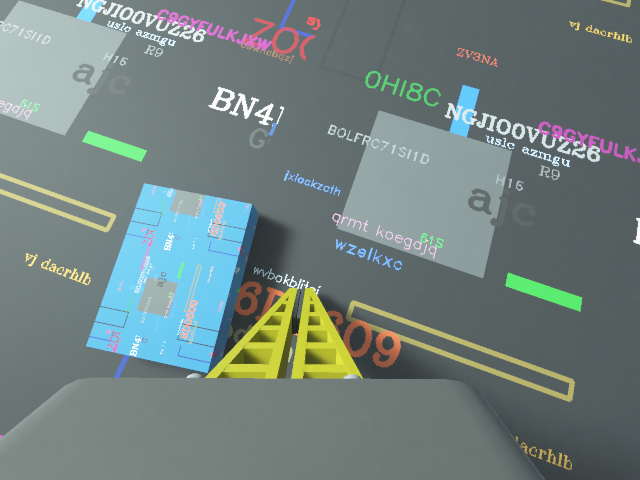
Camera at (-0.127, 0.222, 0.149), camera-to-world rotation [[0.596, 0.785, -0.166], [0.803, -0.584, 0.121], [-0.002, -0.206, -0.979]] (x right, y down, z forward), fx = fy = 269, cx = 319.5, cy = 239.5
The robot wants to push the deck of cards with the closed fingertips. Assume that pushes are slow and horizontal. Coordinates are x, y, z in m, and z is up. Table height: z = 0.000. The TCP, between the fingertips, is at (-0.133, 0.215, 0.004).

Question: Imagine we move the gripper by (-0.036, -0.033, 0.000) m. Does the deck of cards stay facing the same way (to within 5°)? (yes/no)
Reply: yes

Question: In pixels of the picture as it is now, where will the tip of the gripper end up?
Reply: (212, 278)

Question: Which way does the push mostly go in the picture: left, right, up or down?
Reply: left

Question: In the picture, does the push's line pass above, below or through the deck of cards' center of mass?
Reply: Through it

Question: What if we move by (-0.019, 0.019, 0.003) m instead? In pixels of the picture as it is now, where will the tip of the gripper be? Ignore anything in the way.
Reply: (308, 245)

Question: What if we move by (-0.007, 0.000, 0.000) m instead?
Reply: (293, 284)
